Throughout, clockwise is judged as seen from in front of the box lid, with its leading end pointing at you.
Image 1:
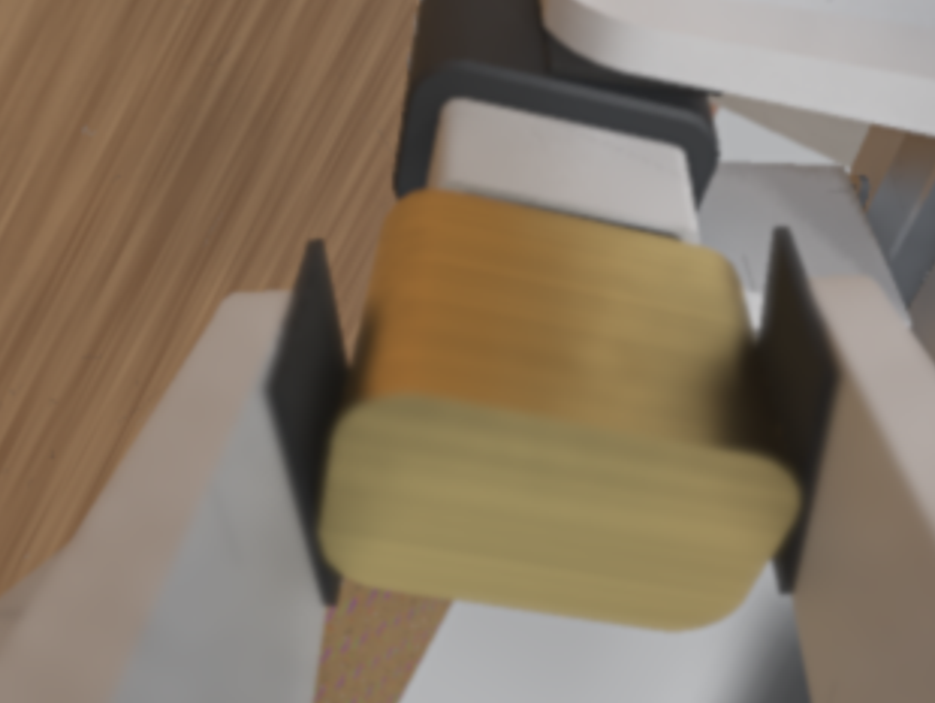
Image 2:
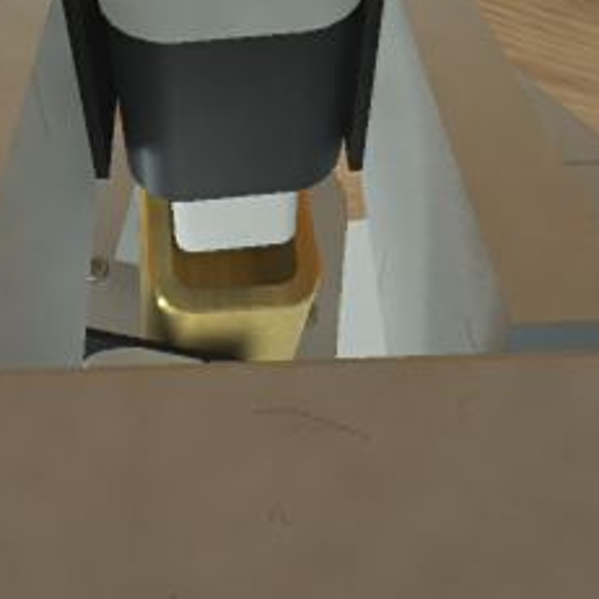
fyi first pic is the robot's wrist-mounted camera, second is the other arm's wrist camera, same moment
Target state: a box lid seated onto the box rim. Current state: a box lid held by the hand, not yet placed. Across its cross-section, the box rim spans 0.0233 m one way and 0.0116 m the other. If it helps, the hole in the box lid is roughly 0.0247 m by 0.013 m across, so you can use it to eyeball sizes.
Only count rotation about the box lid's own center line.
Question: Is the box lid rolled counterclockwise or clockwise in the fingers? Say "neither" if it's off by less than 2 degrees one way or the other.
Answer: Counterclockwise
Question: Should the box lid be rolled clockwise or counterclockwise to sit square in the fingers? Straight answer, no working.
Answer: Clockwise
